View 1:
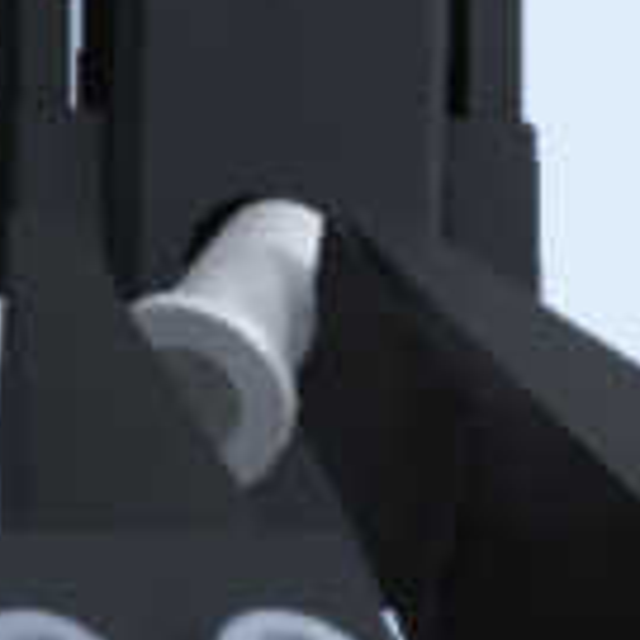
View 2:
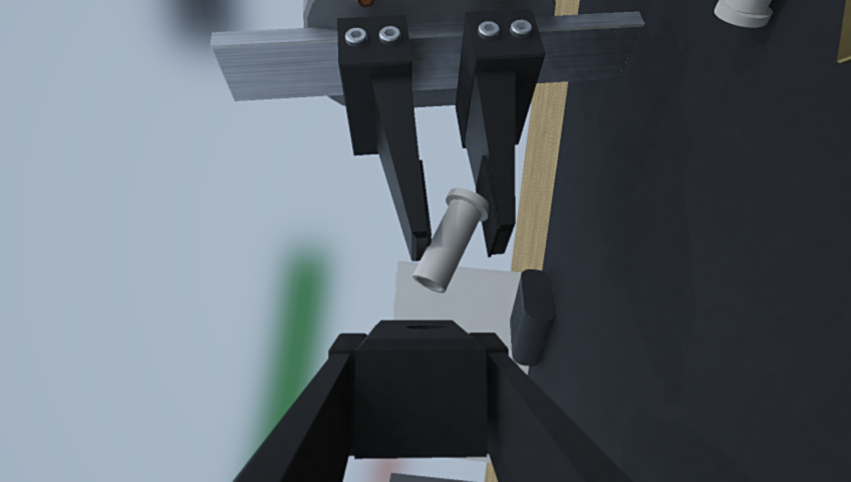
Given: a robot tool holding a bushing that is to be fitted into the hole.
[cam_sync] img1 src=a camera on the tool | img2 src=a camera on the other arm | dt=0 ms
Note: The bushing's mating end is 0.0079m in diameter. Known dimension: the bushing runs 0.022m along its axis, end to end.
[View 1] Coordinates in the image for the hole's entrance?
(254, 262)
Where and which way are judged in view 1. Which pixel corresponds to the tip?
(282, 261)
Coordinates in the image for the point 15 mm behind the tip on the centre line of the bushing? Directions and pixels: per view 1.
(219, 350)
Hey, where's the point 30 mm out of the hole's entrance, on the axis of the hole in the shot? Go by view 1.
(393, 337)
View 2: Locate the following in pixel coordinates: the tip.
(428, 284)
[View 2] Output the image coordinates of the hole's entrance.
(426, 327)
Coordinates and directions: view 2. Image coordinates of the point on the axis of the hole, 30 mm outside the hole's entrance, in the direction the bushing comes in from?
(426, 192)
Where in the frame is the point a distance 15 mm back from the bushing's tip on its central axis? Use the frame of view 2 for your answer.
(457, 227)
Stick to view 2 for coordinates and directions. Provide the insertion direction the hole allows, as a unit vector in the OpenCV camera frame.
[0.00, 1.00, -0.08]
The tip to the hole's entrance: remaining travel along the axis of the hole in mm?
9.4 mm
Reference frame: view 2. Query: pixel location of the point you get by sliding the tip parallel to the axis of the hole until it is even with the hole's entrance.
(429, 327)
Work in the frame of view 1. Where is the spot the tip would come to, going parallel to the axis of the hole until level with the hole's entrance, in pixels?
(247, 243)
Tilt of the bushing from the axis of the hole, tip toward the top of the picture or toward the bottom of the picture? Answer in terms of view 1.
up
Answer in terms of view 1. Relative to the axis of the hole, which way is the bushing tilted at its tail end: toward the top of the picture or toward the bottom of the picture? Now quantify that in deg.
13.2 degrees down
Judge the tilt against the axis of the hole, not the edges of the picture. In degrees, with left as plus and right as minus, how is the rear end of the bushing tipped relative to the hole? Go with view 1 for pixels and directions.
+26.7°
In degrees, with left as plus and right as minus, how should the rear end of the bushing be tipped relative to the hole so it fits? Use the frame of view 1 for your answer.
-26.7°
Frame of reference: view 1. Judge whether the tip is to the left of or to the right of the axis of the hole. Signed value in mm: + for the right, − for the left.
-0.5
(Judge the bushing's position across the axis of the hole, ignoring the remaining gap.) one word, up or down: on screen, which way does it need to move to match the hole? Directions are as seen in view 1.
down
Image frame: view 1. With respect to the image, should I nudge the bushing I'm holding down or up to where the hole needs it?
down
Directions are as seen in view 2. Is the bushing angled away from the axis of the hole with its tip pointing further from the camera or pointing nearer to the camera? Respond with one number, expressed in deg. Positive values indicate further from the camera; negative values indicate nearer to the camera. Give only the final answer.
-16.6
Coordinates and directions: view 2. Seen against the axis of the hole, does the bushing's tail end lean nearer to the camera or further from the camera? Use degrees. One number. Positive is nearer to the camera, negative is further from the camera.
-16.6
